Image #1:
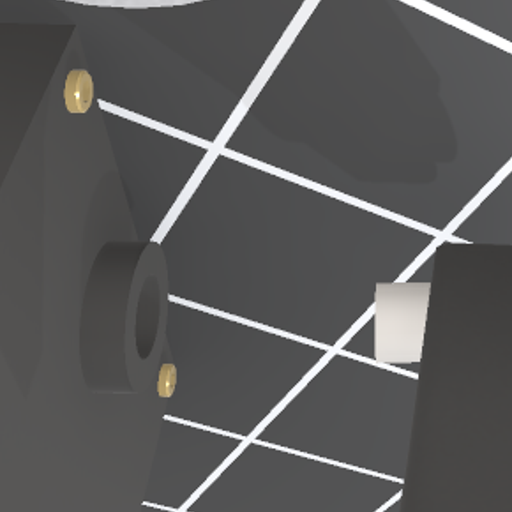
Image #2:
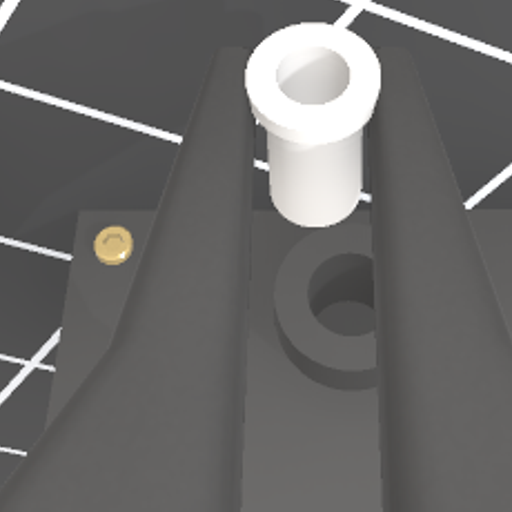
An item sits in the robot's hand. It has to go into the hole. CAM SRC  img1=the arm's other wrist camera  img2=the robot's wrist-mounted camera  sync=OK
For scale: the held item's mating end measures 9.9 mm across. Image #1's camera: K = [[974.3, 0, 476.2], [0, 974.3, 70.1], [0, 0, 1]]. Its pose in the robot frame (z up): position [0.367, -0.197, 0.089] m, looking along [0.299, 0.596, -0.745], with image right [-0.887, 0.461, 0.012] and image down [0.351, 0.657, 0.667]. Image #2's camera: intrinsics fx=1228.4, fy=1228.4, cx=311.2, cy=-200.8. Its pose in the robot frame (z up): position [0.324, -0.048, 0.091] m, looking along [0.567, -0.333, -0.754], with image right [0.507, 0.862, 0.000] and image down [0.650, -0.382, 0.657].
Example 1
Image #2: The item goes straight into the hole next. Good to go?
Not yet. Swing the item's back end 2 deg toward the viewer, pivoting on its tip. Shift the item 4.3 mm to the right and 3.5 mm away from the viewer. Then slide it straight in.
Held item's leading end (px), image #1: [376, 322]
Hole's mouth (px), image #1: [148, 316]
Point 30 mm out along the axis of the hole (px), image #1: [377, 320]
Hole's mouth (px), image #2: [350, 293]
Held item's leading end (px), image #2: [315, 186]
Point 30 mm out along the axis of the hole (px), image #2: [355, 160]
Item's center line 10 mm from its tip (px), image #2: [314, 129]
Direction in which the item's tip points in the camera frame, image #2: [0.02, 0.78, 0.63]
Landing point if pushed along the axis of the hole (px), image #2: [316, 319]
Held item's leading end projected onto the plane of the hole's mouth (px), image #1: [135, 318]
